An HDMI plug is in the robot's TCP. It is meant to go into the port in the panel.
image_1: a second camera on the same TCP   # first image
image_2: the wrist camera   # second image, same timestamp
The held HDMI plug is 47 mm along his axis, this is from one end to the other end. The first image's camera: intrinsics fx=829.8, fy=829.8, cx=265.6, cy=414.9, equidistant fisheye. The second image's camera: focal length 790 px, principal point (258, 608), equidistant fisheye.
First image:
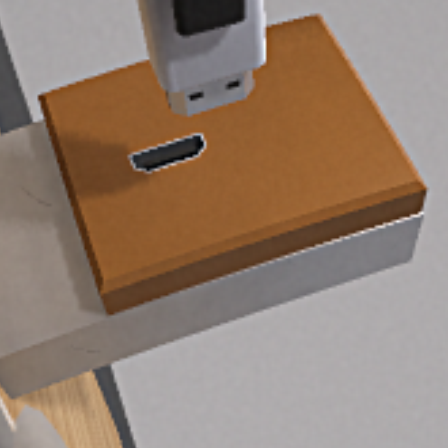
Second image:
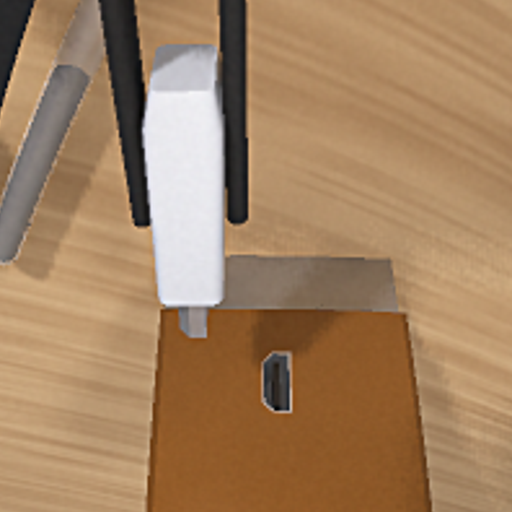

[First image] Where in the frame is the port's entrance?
(169, 154)

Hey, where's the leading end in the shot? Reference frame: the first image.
(212, 99)

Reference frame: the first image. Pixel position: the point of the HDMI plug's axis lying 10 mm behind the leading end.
(206, 55)

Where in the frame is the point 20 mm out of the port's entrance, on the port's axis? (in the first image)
(157, 86)

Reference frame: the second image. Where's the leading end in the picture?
(194, 308)

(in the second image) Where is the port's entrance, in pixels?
(276, 381)

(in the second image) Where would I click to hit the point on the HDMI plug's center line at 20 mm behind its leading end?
(190, 220)

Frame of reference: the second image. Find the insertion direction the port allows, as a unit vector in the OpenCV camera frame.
[-0.01, 0.35, 0.94]

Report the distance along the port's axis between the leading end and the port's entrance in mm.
29.2 mm

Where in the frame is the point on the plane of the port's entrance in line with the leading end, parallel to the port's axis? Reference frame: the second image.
(202, 405)

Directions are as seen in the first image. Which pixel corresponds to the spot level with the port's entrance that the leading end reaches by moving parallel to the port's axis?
(222, 200)

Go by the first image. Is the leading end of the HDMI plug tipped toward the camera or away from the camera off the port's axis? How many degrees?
1° toward

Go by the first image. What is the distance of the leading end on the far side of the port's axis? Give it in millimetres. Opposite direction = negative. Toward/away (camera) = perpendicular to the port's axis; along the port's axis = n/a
-13.4

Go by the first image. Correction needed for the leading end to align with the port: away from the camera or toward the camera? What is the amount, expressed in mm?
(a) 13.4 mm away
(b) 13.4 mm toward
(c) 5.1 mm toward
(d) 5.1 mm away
a

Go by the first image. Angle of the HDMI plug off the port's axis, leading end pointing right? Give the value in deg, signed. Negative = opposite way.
+1

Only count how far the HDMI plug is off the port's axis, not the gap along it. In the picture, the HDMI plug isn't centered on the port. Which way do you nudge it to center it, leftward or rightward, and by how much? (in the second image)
Rightward, 15.1 mm

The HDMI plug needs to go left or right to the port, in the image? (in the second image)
Right
